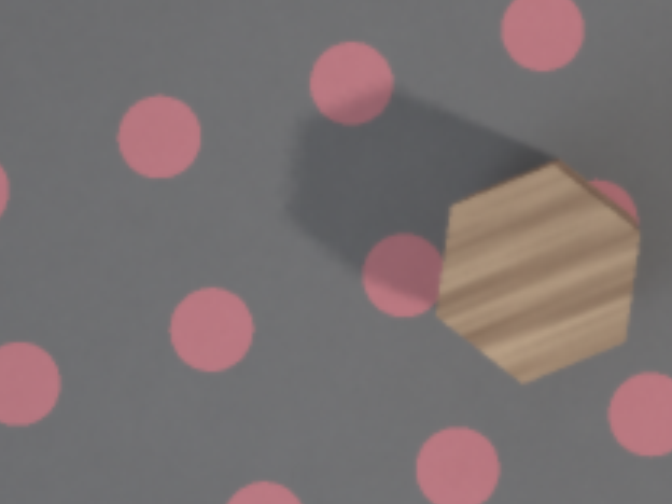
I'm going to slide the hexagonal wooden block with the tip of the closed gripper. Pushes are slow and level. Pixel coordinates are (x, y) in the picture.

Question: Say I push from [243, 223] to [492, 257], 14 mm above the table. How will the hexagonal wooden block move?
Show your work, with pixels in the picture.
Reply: In the picture, it goes mostly right.
The center of mass is at [542, 262].
The push's line passes through the center of mass.
Pushing right, through the center of mass, slides it with almost no turn.
Answer: It slides along with almost no turn.
